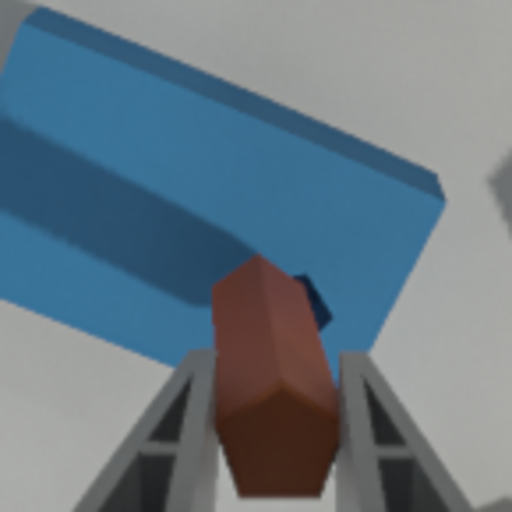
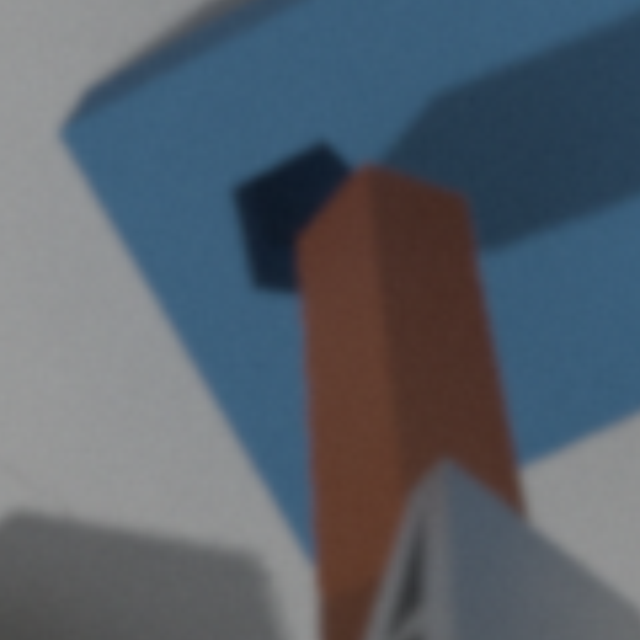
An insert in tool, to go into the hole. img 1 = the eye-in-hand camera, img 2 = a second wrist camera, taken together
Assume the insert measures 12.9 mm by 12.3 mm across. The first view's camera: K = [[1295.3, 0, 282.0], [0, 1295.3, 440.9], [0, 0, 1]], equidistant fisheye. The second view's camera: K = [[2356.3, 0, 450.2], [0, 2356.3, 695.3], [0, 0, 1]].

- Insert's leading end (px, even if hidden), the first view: (257, 299)
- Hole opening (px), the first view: (287, 313)
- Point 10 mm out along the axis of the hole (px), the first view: (287, 340)
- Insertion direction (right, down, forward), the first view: [0.01, -0.47, 0.88]
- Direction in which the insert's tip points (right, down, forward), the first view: [-0.05, -0.33, 0.94]
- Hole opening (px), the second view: (312, 227)
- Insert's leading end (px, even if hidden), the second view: (388, 240)
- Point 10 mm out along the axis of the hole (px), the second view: (304, 264)
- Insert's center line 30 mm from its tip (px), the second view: (413, 434)
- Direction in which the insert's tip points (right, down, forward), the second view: [-0.07, -0.58, 0.81]
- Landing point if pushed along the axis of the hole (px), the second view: (391, 221)
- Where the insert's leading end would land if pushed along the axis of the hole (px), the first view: (258, 285)

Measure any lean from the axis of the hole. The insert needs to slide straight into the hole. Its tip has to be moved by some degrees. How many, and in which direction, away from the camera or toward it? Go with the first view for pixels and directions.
9.2 degrees, toward the camera.

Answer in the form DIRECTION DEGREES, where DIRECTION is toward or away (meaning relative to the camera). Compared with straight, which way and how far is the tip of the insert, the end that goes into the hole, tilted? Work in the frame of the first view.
away 9.2

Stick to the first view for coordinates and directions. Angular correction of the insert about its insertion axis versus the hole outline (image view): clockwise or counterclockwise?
clockwise

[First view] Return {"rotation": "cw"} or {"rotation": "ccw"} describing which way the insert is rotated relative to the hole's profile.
{"rotation": "ccw"}

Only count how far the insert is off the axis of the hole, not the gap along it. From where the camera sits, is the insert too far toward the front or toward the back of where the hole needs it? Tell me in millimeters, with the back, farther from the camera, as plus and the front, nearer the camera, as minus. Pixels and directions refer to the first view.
-4.2 mm

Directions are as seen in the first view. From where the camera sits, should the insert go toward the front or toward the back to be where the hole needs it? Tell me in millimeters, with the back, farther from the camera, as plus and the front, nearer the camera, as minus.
+4.2 mm

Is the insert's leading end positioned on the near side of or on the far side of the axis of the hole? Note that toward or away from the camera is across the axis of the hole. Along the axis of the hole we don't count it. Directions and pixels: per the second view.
Near side

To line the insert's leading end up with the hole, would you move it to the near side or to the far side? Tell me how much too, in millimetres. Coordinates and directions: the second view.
Far side, 1.6 mm
